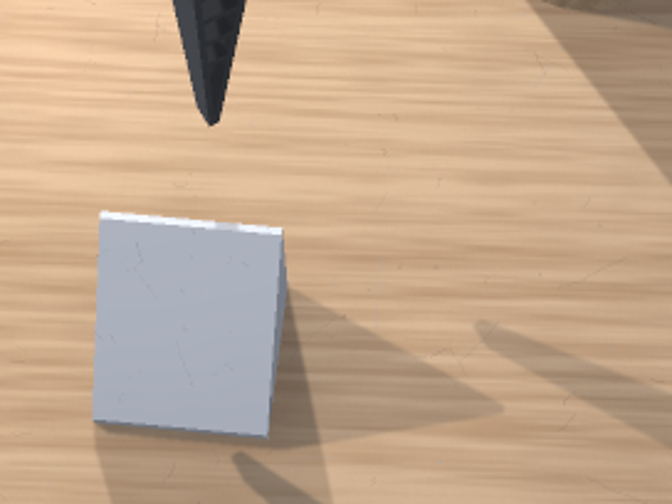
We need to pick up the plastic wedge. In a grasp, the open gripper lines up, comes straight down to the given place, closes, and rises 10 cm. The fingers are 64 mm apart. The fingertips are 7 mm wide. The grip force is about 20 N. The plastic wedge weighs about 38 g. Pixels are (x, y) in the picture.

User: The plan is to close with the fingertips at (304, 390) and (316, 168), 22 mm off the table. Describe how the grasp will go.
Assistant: The fingers miss it, and close on air.
